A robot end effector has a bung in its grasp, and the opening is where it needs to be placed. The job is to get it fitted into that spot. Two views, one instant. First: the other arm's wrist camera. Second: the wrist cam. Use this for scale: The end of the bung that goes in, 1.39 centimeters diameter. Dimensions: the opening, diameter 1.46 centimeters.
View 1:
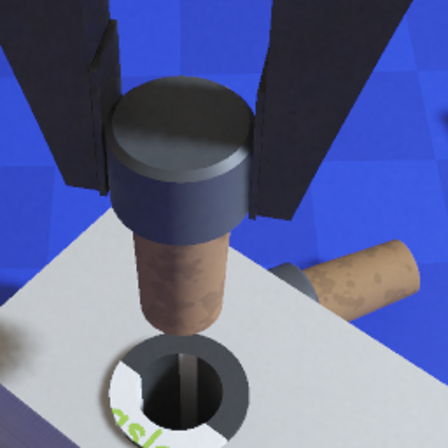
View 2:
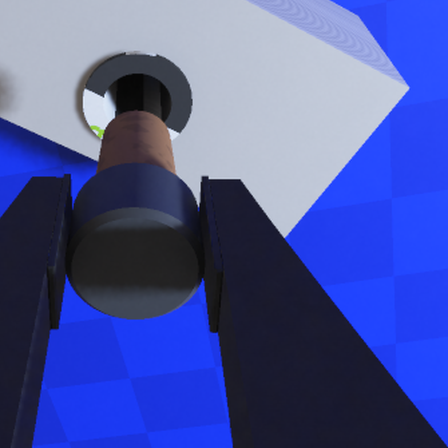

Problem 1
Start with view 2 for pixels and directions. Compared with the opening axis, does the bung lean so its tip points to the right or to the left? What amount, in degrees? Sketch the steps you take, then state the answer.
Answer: Tip at x=136, y=141
30 mm back along its center line: x=135, y=236
If it were straight, that would be at x=135, y=245
The difference has a component of 0.0 px to the left
At about 6.76 px/mm, that's 0.0 / 6.76 = 0.0 mm
Its back end leans asin(0.0 / 30) = 0° that way
Final answer: 0°
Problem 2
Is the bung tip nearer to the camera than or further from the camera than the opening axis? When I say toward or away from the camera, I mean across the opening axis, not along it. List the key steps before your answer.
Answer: View 2: tip at x=136, y=141, opening at x=137, y=104
View 1: tip at x=181, y=301, opening at x=179, y=391
Let g be the gap along the axis, d the offset away from view 2's camera, and s the offset to the right in view 2
s ≈ -0.1 mm
In view 2 it looks 6.8 mm out along the axis: 0.47 g + 0.88 d = 6.8
In view 1 it looks 13.5 mm out along the axis: 0.49 g - 0.85 d - 0.21 s = 13.5
Solving: g = 21.2 mm, d = -3.6 mm
Final answer: nearer
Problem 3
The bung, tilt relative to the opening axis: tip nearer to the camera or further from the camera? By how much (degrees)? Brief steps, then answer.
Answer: Tip at x=136, y=141
30 mm back along its center line: x=135, y=236
If it were straight, that would be at x=135, y=245
The difference has a component of 8.4 px nearer to the camera
At about 5.3 px/mm, that's 8.4 / 5.3 = 1.6 mm
Its back end leans asin(1.6 / 30) = 3° that way, so its tip points further from the camera
Final answer: further, 3°
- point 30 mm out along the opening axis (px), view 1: x=176, y=288
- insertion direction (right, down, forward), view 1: [0.03, 0.62, 0.78]
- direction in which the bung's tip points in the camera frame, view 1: [0.01, 0.66, 0.75]
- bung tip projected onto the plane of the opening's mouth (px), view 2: x=137, y=89
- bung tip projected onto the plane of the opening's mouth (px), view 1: x=183, y=372
